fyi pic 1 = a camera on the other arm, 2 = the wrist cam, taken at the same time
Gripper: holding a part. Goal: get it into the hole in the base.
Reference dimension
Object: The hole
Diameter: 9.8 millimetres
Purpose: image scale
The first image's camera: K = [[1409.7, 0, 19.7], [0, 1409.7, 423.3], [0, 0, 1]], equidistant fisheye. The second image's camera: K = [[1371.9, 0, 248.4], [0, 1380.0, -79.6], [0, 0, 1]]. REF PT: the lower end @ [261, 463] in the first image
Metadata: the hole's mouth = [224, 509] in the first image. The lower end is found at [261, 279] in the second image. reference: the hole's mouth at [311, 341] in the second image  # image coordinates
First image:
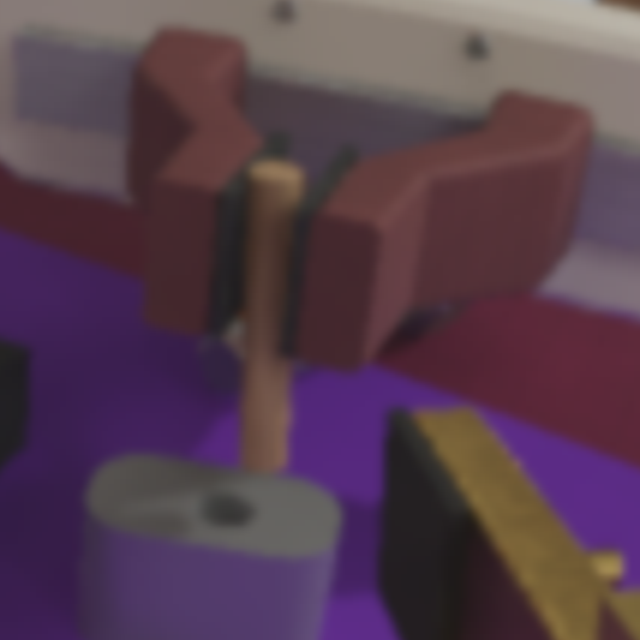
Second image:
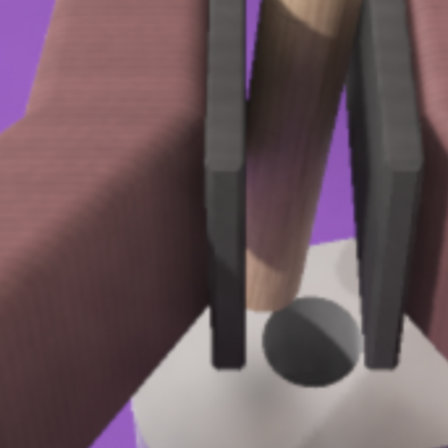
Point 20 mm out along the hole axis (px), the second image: [319, 222]
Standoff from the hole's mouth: 10 mm
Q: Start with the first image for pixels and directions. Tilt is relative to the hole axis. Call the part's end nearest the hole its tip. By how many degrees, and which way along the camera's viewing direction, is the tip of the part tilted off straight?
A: 3° toward the camera
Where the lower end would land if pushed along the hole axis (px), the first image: [253, 519]
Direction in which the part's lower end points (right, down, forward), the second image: [-0.09, 0.70, 0.71]
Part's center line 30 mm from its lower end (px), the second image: [297, 76]
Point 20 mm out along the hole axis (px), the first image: [239, 396]
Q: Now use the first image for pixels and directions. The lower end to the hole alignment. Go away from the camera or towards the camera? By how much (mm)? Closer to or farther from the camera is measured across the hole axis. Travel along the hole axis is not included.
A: Away, 2 mm
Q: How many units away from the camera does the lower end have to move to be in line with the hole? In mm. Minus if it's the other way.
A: 2
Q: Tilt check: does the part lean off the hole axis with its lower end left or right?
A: Right
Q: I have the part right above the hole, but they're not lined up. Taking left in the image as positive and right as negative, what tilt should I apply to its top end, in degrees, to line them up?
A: -4°
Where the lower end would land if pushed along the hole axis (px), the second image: [261, 336]
